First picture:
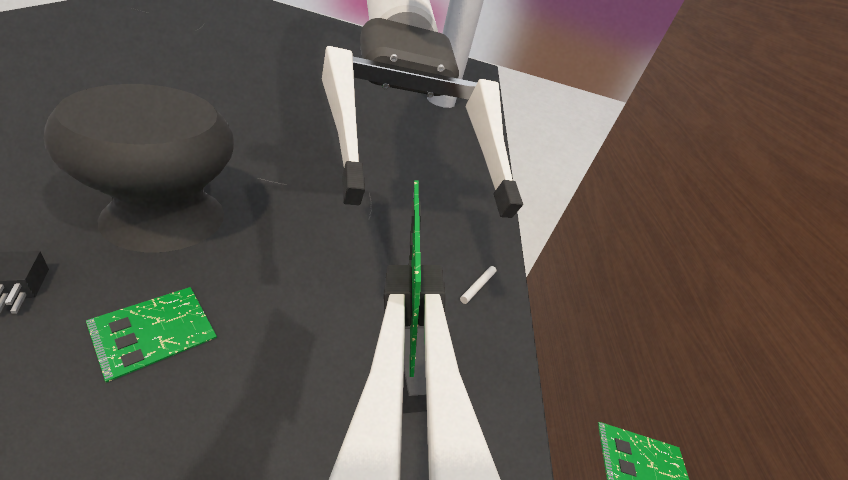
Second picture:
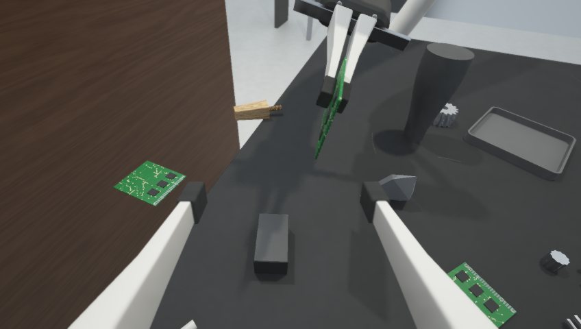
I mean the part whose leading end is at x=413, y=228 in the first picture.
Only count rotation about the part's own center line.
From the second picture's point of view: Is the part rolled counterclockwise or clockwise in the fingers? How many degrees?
Counterclockwise, 2.5 degrees

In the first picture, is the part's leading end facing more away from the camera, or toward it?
Away

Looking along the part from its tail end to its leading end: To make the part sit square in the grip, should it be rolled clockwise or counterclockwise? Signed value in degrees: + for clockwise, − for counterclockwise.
-2.5

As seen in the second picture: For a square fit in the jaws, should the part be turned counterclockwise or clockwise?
Clockwise
